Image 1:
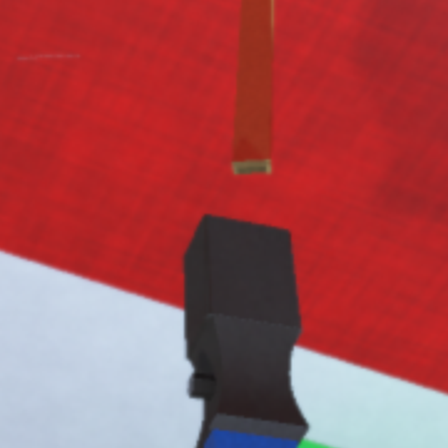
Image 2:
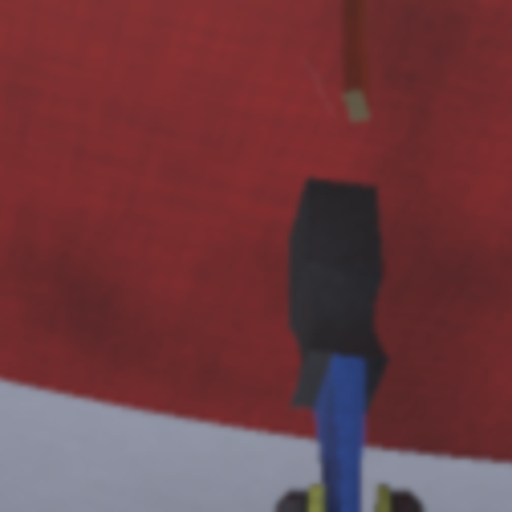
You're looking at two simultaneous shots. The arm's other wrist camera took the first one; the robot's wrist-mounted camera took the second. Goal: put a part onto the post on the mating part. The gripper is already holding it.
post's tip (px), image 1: (251, 170)
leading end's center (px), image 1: (236, 242)
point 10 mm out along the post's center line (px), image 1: (249, 223)
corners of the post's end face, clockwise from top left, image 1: (236, 168), (265, 166), (266, 172), (237, 174)
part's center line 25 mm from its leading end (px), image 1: (249, 426)
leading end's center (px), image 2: (331, 213)
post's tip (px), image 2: (356, 109)
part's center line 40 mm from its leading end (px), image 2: (342, 482)
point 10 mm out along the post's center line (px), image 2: (357, 165)
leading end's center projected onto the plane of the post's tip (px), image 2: (332, 119)
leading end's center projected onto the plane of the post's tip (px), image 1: (240, 152)
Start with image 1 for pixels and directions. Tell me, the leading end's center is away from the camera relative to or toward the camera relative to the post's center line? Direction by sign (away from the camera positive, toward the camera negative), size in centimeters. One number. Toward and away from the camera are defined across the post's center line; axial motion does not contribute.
-0.3
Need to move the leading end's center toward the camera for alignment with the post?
no
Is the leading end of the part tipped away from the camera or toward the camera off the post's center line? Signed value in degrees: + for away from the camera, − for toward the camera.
-2
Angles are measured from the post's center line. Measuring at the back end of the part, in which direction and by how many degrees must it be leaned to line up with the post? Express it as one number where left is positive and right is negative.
+5°
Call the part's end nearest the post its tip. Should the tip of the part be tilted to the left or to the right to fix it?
The tip should be tilted to the right.
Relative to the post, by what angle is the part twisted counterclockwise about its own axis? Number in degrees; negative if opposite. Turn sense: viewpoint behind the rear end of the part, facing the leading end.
-26
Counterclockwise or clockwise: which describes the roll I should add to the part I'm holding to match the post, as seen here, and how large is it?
Counterclockwise, 26°.
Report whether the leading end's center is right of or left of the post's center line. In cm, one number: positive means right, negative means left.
-0.2
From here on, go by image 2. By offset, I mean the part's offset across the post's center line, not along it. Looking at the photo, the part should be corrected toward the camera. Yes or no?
Yes
